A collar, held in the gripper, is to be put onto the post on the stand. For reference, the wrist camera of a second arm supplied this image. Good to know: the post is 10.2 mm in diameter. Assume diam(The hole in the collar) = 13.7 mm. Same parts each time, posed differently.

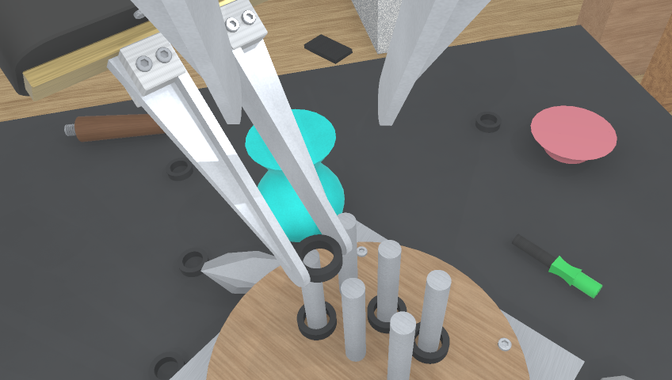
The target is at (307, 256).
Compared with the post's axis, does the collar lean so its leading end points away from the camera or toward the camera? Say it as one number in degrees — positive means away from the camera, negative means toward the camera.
1.5
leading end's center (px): (318, 262)
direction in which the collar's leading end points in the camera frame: [0.08, 0.65, 0.76]

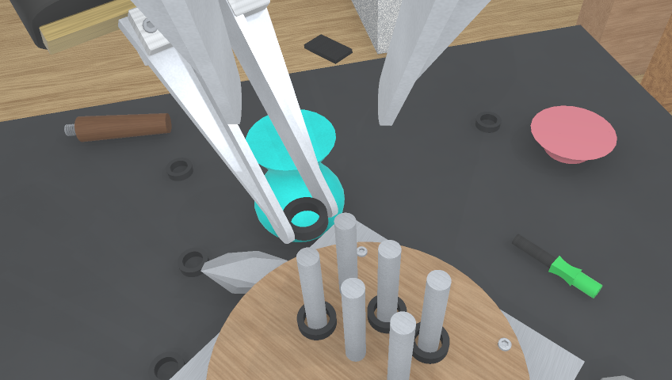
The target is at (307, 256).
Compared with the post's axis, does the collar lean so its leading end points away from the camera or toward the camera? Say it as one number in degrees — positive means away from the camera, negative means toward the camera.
1.0
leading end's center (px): (306, 222)
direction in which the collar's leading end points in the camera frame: [0.08, 0.66, 0.75]

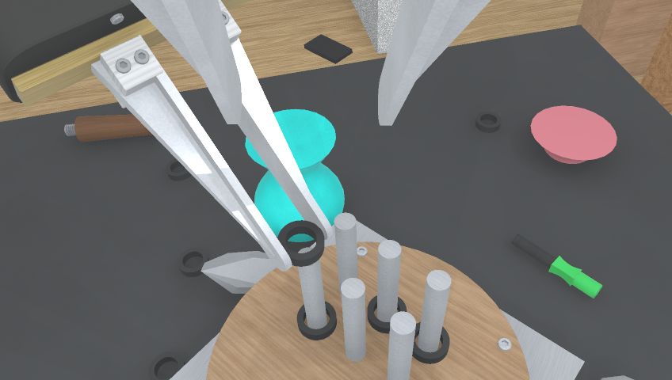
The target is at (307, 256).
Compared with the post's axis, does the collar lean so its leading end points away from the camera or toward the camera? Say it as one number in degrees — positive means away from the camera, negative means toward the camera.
5.0
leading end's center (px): (301, 246)
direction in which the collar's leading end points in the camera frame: [-0.04, 0.62, 0.79]

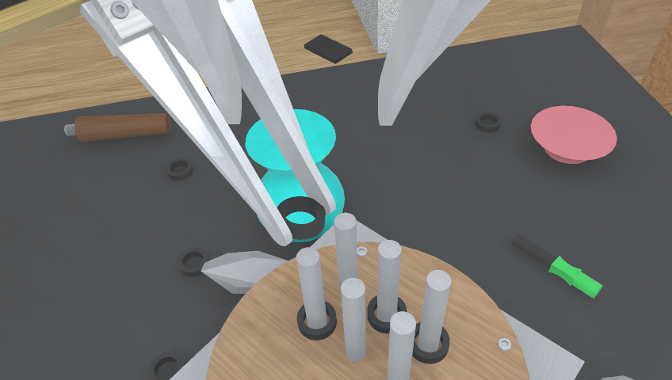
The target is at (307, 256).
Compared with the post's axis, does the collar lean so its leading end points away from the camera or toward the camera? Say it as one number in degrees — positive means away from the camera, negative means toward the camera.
-6.5
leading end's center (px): (300, 222)
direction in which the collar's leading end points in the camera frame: [-0.07, 0.76, 0.64]
